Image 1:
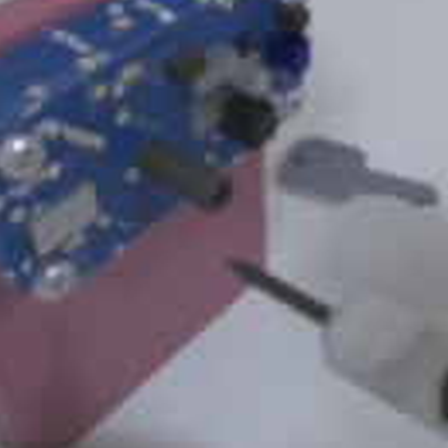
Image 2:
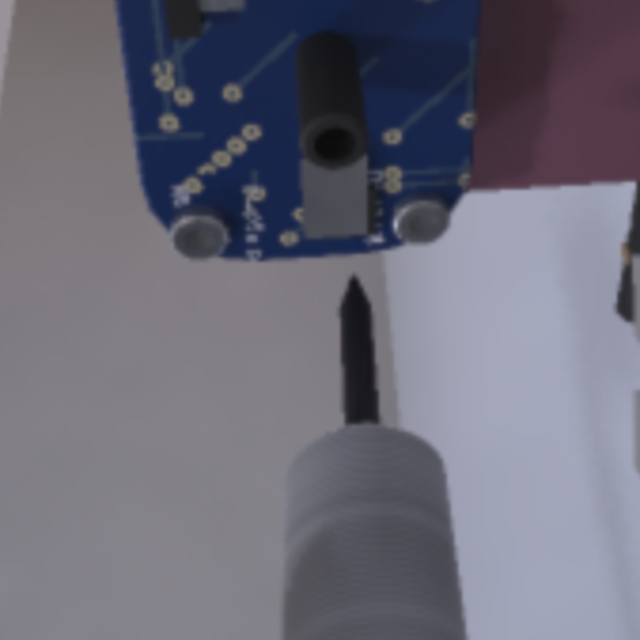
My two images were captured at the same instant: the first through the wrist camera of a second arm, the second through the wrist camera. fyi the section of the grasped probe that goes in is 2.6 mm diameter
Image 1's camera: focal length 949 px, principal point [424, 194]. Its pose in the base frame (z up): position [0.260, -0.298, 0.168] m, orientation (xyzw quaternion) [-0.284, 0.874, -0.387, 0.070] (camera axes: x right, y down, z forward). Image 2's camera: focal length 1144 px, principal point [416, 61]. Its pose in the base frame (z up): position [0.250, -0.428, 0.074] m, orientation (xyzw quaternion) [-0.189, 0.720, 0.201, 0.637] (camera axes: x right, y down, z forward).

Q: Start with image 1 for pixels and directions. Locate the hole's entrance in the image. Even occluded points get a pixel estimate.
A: [221, 196]

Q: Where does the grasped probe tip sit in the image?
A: [224, 258]

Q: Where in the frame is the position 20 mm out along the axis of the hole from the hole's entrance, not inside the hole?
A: [331, 261]

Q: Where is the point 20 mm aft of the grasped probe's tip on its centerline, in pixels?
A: [343, 326]

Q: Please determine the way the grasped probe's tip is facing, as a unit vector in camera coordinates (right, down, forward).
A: [-0.84, -0.41, 0.36]

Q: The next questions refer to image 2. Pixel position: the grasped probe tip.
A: [353, 275]

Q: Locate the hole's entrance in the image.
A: [334, 144]

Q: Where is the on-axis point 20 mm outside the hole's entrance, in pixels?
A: [350, 307]

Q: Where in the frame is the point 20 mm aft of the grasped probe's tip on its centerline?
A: [364, 468]

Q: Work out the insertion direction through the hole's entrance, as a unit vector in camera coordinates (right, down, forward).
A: [-0.12, -0.53, 0.84]

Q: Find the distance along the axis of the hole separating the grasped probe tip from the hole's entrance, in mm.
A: 8

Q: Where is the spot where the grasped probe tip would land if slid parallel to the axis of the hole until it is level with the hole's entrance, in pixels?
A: [347, 216]

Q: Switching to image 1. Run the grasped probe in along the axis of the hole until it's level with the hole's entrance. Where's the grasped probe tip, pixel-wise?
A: [182, 232]

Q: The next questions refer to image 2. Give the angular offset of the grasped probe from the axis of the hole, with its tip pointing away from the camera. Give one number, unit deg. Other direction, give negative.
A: 1

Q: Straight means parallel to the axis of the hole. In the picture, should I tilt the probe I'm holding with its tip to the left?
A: Yes

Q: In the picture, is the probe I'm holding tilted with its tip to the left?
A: No

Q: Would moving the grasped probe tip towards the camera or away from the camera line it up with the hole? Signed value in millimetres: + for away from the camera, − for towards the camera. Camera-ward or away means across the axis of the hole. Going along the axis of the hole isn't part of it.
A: -8

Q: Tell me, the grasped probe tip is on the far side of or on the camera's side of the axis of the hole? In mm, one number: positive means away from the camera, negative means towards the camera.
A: 8

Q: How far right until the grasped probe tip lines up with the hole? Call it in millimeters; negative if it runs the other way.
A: 0

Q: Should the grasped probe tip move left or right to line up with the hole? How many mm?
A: 0 mm
